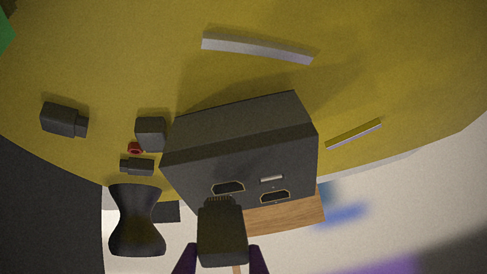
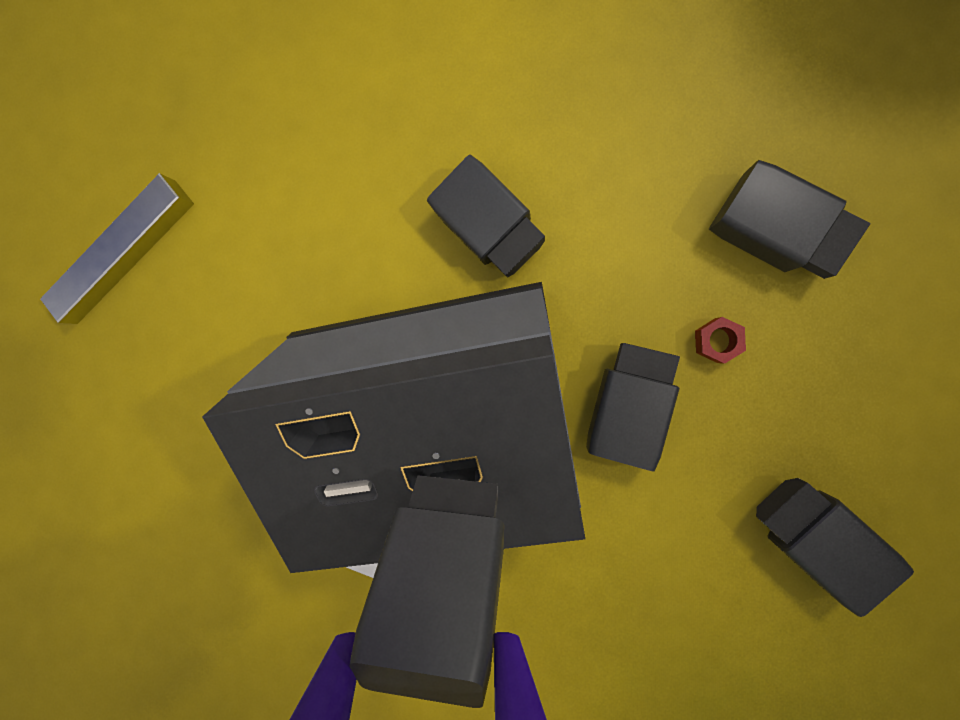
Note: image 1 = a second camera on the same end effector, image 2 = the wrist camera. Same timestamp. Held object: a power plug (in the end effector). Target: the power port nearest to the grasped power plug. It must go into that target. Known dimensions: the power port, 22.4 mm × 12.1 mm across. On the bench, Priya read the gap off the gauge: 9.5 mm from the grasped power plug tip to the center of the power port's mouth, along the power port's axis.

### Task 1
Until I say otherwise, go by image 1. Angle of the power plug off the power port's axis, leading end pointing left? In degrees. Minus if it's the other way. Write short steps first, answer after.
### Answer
Leading end at (219, 202)
30 mm back along its center line: (222, 237)
If it were straight, that would be at (219, 242)
The difference has a component of 3.2 px right
At about 1.69 px/mm, that's 3.2 / 1.69 = 1.9 mm
Its rear end leans asin(1.9 / 30) = 4° that way, so its leading end points left
=> 4
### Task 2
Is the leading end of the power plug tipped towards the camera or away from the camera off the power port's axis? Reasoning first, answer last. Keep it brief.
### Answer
Leading end at (219, 202)
30 mm back along its center line: (222, 237)
If it were straight, that would be at (219, 242)
The difference has a component of 4.1 px towards the camera
At about 0.59 px/mm, that's 4.1 / 0.59 = 6.9 mm
Its rear end leans asin(6.9 / 30) = 13° that way, so its leading end points away from the camera
=> Away
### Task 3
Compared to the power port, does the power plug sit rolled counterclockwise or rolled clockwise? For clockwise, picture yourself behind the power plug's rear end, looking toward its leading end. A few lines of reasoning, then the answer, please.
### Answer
Across its leading end, its midline runs from (203, 203) to (235, 200)
Matched to the power port, that would run from (204, 205) to (234, 198)
So it's rolled about 13° clockwise
=> Clockwise
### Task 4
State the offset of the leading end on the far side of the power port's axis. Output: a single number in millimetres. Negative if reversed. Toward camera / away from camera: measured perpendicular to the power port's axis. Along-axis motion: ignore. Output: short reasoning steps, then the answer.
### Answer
Image 1: leading end at (219, 202), power port at (227, 188)
Image 2: leading end at (458, 492), power port at (443, 479)
Let g be the gap along the axis, d the offset away from image 1's camera, and s the offset to the right in image 1
s ≈ -5.2 mm
In image 1 it looks 10.0 mm out along the axis: 0.8 g + 0.59 d + 0.01 s = 10.0
In image 2 it looks 2.7 mm out along the axis: 0.66 g - 0.75 d + 0.08 s = 2.7
Solving: g = 9.5 mm, d = 4.2 mm
=> 4.2
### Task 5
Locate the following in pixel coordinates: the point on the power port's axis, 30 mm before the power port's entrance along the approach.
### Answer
(227, 226)
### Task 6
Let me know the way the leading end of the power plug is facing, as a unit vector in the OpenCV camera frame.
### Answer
[-0.14, -0.43, 0.89]
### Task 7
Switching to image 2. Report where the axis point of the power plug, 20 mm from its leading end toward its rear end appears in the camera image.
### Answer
(444, 561)
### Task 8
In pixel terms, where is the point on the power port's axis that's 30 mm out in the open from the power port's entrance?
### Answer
(427, 562)
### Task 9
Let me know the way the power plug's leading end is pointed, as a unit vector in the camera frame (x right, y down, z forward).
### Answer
[0.14, -0.62, 0.77]
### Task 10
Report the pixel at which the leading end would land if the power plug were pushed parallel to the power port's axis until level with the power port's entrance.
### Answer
(461, 469)
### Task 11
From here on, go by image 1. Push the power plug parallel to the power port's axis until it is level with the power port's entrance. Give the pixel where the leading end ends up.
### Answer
(219, 191)
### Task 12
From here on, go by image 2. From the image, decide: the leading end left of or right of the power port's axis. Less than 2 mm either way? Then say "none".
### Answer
Right
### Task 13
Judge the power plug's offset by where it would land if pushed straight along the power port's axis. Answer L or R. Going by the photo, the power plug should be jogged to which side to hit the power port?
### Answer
L
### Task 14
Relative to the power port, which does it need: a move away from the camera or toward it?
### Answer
away
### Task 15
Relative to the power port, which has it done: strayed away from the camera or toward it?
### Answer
toward
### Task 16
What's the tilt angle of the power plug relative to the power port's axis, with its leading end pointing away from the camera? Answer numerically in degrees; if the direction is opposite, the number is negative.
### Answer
-13
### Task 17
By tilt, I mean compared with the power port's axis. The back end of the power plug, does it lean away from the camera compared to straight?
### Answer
Yes
